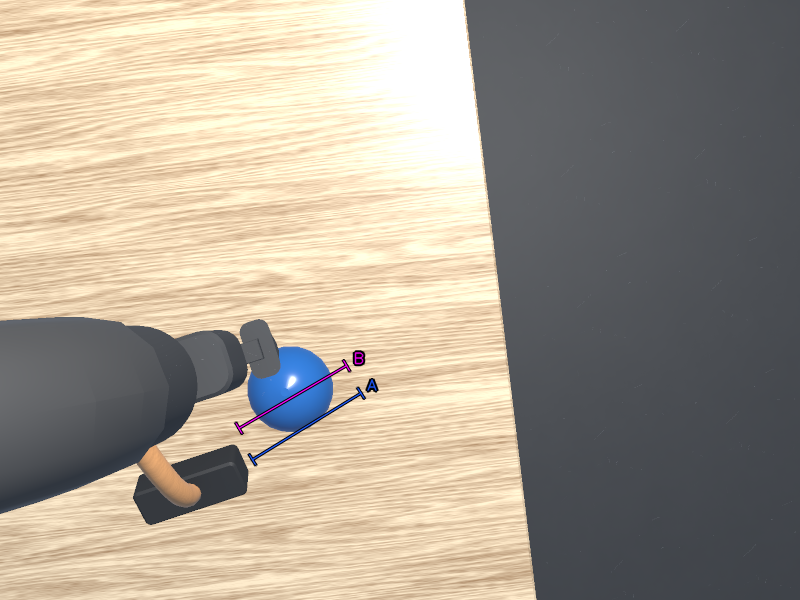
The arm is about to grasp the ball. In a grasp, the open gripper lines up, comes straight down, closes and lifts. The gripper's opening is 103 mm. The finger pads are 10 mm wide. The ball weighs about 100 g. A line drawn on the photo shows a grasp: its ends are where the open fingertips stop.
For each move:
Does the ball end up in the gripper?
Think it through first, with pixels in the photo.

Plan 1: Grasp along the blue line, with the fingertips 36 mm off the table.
Open fingertips: [252, 459] and [360, 393]
Way in: clear.
The fingers overlap it by 19 mm from their tips.
They only catch its edge, so the first finger pushes it aside.
Answer: No.
